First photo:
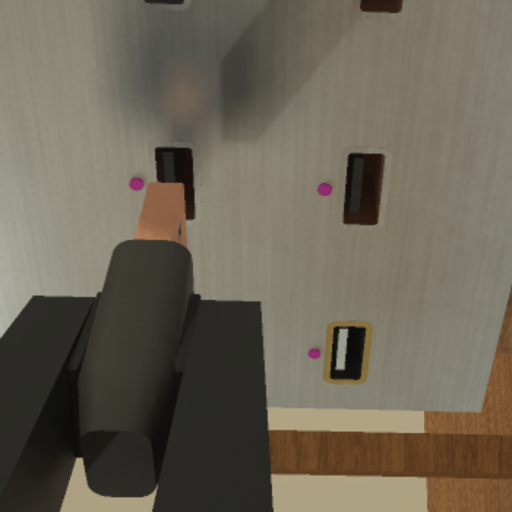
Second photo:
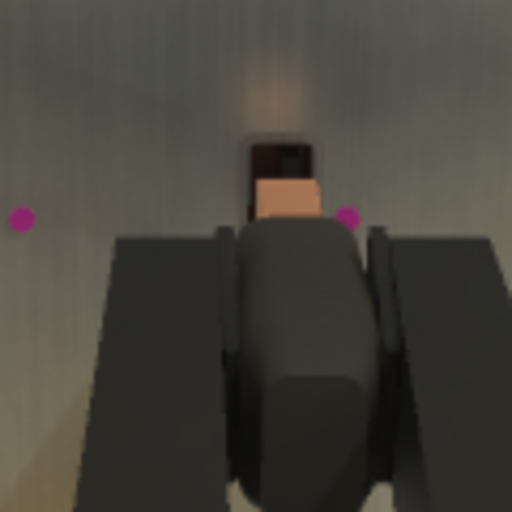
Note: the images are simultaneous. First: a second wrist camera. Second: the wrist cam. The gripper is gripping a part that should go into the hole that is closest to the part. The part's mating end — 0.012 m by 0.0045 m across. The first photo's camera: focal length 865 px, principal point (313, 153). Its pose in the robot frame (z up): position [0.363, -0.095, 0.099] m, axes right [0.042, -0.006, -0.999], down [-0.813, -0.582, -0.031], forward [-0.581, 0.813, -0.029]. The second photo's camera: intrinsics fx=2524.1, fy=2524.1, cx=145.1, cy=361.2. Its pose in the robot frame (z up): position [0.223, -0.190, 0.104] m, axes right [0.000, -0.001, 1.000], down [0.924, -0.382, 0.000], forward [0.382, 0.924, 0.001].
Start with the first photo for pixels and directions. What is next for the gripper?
It's lined up and straight, so slide it straight in.

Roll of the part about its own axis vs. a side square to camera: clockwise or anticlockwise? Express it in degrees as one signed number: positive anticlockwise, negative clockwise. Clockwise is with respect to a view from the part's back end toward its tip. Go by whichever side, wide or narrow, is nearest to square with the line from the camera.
12
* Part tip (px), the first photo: (168, 218)
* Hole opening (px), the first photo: (175, 184)
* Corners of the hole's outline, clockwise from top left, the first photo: (154, 146), (192, 147), (195, 219), (160, 218)
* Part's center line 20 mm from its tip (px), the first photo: (145, 333)
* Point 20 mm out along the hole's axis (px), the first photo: (154, 287)
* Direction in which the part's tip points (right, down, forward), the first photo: [-0.01, -0.58, 0.81]
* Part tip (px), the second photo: (284, 252)
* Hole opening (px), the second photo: (279, 218)
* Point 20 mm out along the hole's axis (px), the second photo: (293, 309)
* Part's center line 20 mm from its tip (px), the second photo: (299, 350)
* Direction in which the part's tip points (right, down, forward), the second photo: [0.00, -0.38, 0.92]
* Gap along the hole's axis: 7.4 mm
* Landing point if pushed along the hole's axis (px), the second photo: (279, 220)
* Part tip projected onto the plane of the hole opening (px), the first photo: (175, 183)
